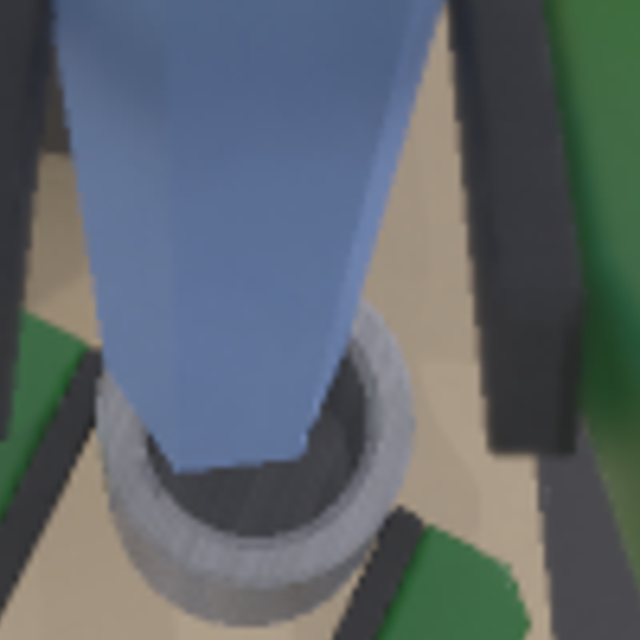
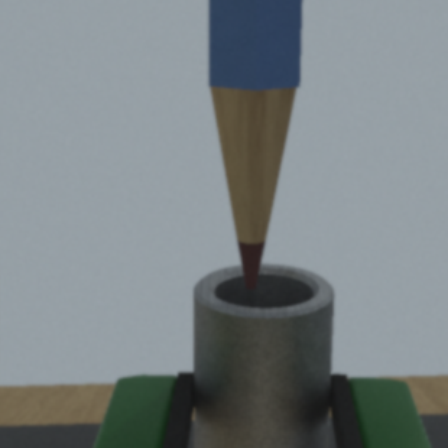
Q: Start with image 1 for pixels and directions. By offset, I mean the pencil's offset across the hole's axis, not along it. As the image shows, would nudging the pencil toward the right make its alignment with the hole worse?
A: No

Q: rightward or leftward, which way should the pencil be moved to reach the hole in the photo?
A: rightward
